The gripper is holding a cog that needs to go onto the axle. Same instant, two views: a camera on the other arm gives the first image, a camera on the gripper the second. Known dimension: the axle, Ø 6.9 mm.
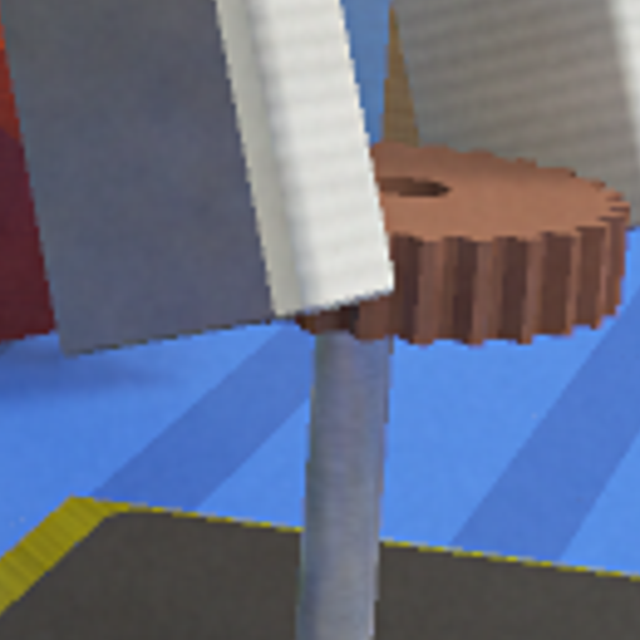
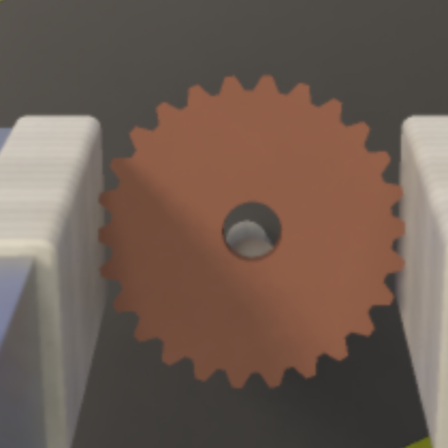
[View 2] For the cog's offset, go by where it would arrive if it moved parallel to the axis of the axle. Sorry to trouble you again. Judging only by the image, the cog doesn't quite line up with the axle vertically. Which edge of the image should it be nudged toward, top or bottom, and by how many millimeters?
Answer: Bottom, 4.6 mm
